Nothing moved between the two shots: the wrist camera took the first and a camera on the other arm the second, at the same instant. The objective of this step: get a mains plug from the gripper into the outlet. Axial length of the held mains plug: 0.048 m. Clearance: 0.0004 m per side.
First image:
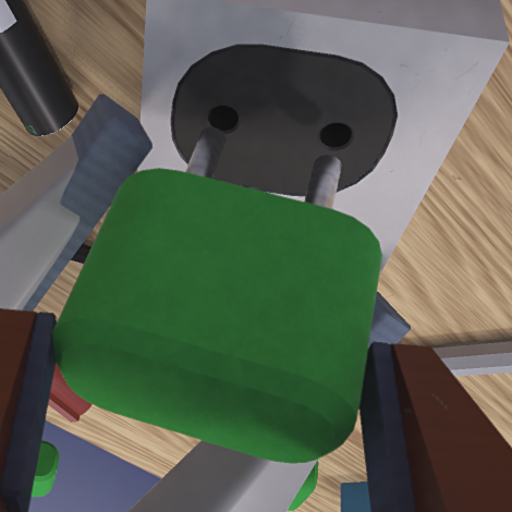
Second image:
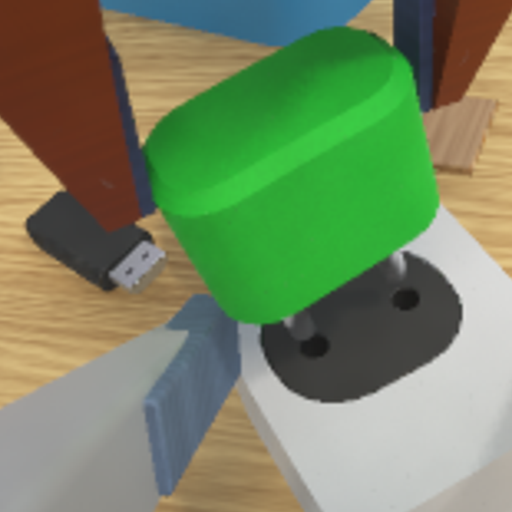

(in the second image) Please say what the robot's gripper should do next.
Tilt the mains plug's rear end 7° right and 4° away from the camera, pivoting on its tip. Shift the mains plug 0.0012 m right. Then push it straight in.
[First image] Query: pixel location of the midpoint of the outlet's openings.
[279, 128]
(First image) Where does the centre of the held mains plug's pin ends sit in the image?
[270, 149]
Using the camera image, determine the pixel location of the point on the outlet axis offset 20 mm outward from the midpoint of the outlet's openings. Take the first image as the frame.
[271, 214]
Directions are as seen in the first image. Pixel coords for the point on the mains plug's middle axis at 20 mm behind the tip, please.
[242, 240]
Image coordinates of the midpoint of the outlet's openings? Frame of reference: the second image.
[360, 321]
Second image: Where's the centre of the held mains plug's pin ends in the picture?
[349, 302]
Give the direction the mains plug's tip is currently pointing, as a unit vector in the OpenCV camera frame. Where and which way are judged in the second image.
[0.12, 0.58, 0.80]
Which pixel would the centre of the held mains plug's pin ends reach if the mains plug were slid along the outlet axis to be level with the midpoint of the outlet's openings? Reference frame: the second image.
[354, 323]
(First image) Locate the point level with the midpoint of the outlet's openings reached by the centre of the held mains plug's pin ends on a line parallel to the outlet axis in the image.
[272, 125]
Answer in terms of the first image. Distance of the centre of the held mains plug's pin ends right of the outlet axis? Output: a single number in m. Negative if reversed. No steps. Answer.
-0.0011
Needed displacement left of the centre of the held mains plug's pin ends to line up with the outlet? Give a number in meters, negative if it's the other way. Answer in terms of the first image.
-0.0011
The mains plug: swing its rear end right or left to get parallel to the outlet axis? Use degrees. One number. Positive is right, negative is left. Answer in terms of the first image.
8
